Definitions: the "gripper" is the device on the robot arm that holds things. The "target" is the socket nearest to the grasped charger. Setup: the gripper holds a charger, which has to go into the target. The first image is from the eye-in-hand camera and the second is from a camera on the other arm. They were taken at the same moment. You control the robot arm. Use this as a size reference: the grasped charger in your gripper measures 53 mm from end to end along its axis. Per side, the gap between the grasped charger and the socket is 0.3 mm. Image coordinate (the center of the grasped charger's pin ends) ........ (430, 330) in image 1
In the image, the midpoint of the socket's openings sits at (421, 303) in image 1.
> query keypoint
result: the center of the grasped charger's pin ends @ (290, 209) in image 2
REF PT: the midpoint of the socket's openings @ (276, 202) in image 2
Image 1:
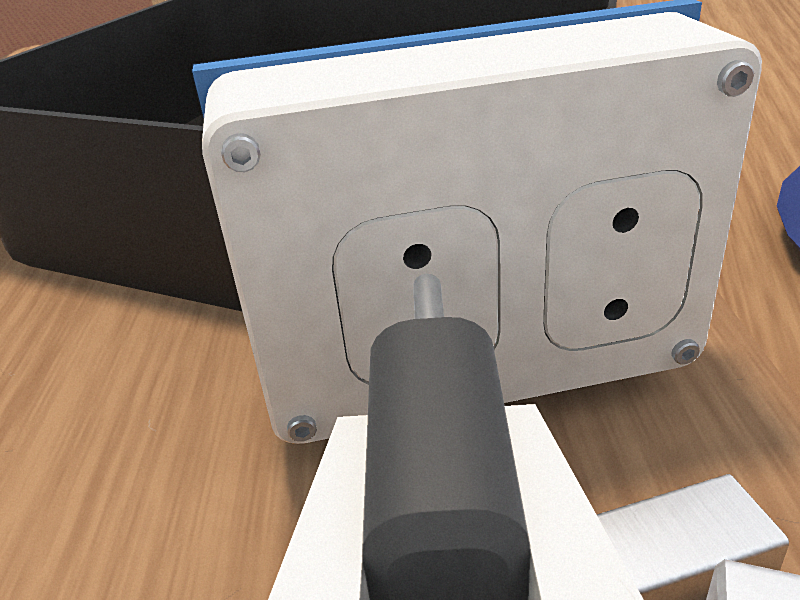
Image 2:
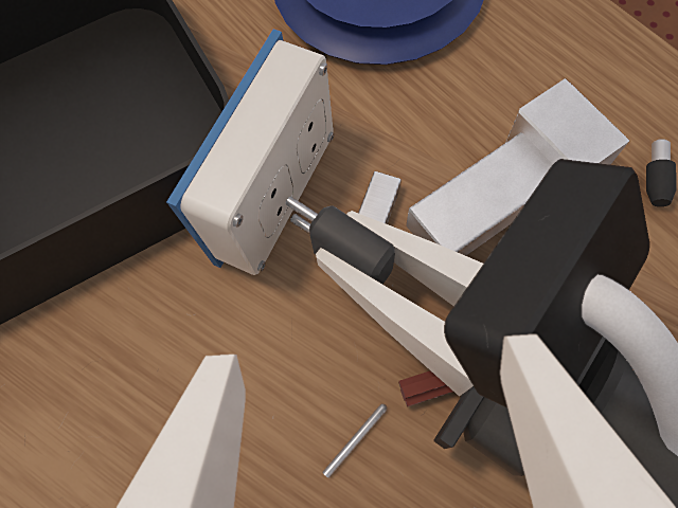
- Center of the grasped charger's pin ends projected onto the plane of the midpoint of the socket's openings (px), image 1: (421, 308)

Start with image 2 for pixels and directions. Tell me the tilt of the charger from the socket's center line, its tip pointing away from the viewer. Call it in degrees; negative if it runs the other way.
3
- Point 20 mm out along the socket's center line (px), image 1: (449, 375)
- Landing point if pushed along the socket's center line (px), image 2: (277, 203)

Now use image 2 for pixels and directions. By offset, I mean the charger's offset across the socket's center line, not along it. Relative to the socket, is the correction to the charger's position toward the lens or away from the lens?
Toward the lens

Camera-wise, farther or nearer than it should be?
Farther

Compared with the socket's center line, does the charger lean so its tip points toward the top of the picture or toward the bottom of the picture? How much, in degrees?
Up, 10 degrees

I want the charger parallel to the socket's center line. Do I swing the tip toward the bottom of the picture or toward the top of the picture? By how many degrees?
Down, 10 degrees
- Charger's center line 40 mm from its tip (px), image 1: (444, 531)
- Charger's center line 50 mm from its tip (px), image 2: (381, 268)
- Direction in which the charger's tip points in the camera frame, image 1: [-0.01, -0.57, 0.82]
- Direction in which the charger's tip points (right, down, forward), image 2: [-0.81, -0.54, 0.23]
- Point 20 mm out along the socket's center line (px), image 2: (316, 218)

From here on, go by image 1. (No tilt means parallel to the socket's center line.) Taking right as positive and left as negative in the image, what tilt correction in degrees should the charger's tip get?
-11°

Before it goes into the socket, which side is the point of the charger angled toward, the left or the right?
It's angled toward the right.
